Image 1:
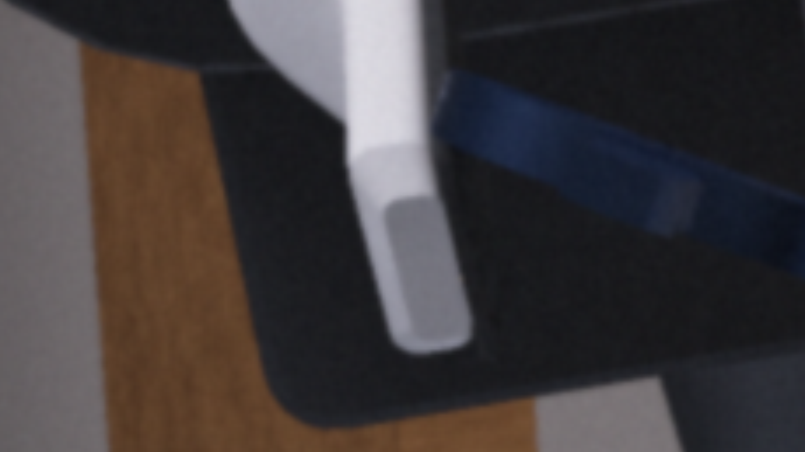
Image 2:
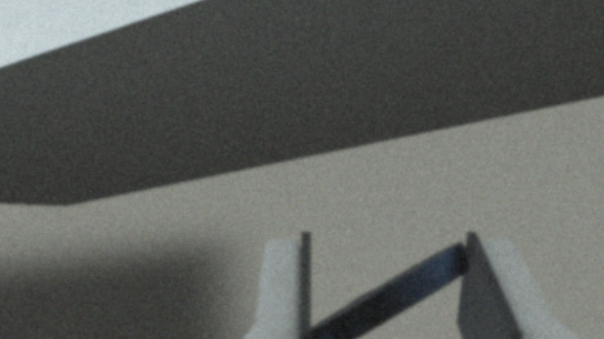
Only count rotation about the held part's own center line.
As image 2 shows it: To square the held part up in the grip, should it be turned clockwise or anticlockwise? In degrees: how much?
Clockwise, 30°

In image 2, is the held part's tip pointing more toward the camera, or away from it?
Away

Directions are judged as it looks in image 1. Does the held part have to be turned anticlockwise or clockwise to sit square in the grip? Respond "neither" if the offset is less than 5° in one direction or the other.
Anticlockwise

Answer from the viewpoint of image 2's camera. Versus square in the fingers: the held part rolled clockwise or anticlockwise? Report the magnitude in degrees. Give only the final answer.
Anticlockwise, 30°

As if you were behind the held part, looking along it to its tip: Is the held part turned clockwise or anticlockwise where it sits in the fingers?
Anticlockwise
